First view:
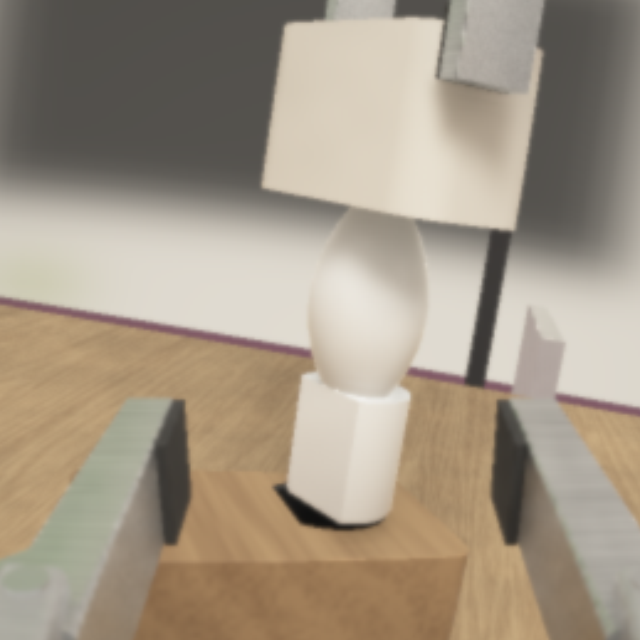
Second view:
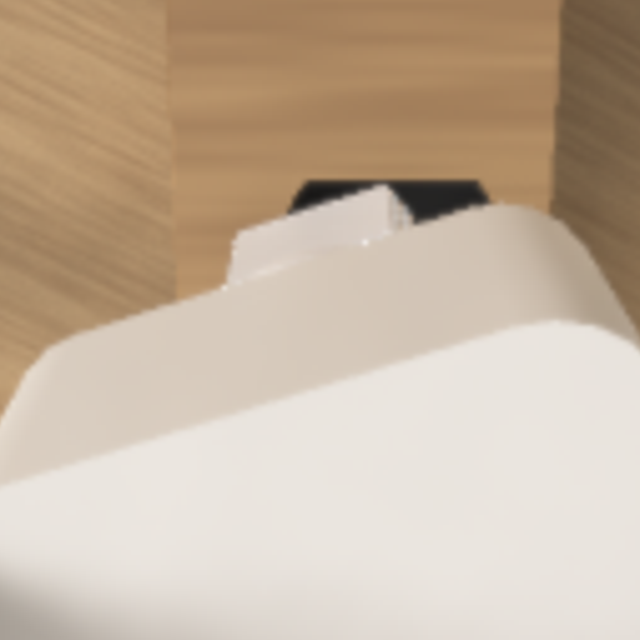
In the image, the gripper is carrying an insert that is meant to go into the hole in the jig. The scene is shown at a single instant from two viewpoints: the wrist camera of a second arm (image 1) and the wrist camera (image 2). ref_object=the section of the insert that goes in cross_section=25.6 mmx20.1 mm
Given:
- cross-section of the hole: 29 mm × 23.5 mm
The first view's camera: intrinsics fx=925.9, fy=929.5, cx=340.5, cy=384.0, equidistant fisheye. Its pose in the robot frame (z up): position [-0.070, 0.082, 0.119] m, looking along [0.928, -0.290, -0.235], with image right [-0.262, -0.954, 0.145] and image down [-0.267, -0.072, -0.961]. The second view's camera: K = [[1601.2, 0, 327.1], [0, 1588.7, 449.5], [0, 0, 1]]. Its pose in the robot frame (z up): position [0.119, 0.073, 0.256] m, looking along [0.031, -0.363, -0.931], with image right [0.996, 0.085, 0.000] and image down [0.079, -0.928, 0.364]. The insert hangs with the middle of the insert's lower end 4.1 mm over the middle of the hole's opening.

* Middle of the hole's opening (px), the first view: (323, 504)
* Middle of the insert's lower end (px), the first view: (336, 503)
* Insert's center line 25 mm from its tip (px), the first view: (352, 400)
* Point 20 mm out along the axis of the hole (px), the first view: (335, 426)
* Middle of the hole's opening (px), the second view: (390, 251)
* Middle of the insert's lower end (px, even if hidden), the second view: (327, 256)
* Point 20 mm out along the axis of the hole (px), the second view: (396, 289)
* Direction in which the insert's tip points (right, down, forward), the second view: [0.00, -0.36, 0.93]
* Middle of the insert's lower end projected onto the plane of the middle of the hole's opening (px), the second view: (327, 248)
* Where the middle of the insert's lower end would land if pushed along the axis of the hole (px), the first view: (334, 519)
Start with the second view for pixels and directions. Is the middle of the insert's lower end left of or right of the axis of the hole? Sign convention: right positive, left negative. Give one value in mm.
-8.9
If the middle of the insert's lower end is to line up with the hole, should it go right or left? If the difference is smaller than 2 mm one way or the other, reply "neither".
Right
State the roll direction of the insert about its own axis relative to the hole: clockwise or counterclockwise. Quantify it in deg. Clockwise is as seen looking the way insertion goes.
Counterclockwise, 18 degrees
